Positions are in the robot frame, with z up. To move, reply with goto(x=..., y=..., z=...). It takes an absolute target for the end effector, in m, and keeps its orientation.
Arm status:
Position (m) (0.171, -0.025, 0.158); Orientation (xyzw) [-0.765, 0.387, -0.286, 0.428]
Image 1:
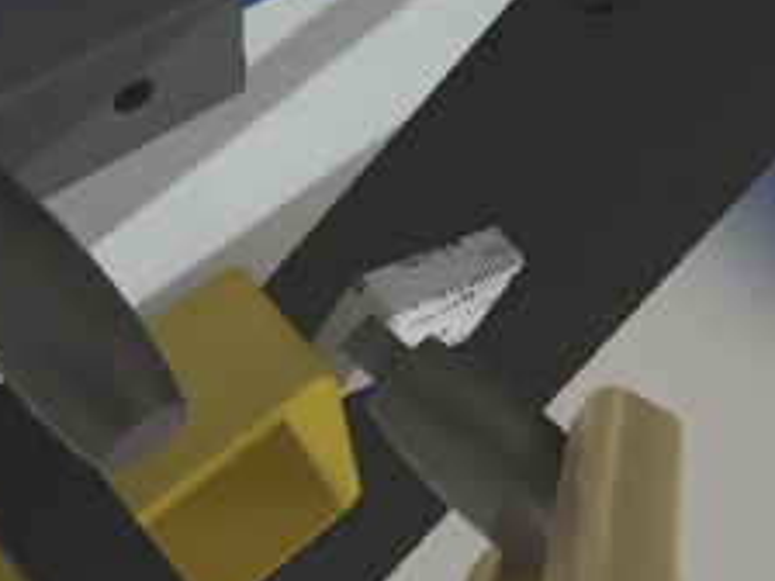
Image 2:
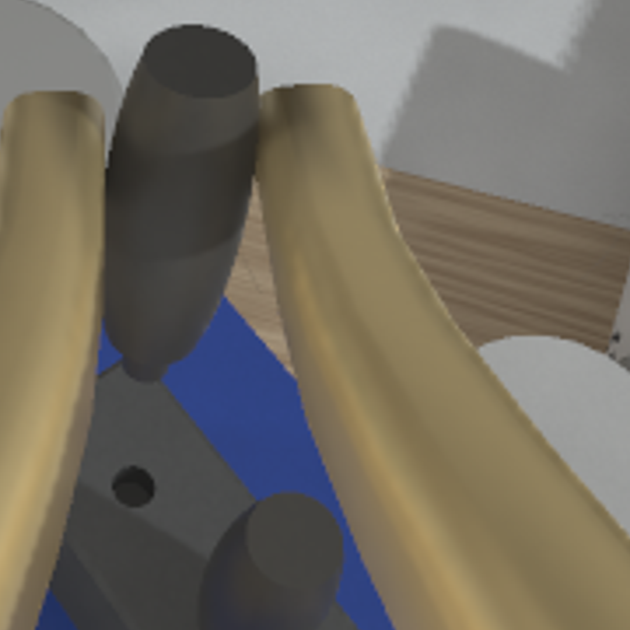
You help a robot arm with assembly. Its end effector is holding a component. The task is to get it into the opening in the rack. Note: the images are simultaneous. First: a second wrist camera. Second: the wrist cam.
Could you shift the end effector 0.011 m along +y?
goto(x=0.171, y=-0.014, z=0.158)
